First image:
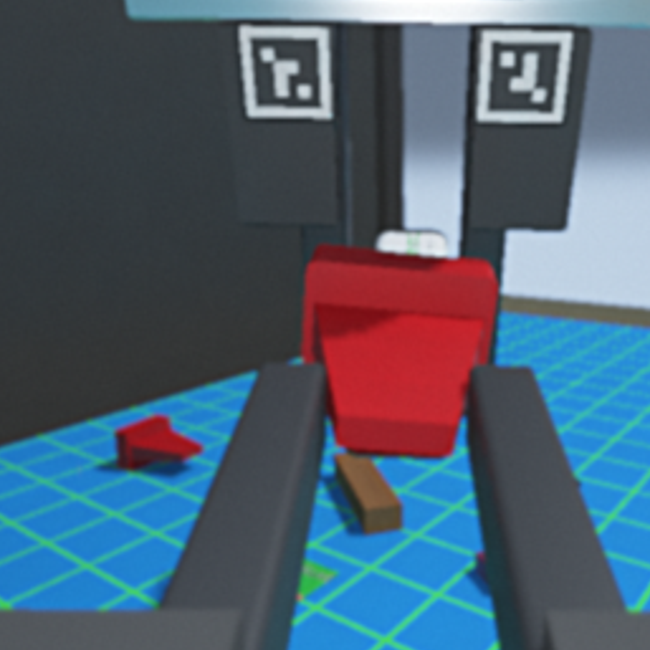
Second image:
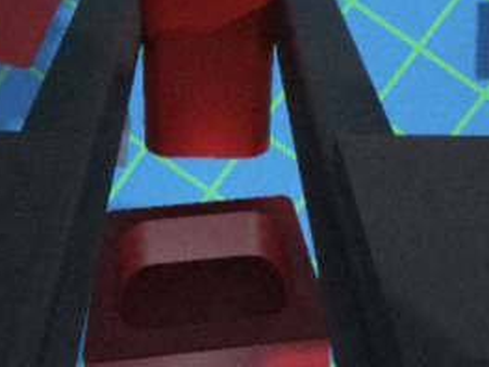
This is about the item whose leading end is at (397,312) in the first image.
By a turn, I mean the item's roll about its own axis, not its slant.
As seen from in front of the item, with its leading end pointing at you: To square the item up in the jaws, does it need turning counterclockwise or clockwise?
Clockwise
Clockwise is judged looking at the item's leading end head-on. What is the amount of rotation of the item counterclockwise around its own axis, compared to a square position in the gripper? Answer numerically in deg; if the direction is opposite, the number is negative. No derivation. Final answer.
5
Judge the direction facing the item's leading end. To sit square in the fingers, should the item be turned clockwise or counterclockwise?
Clockwise
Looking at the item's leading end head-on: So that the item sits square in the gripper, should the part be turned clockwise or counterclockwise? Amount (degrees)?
Clockwise, 5°
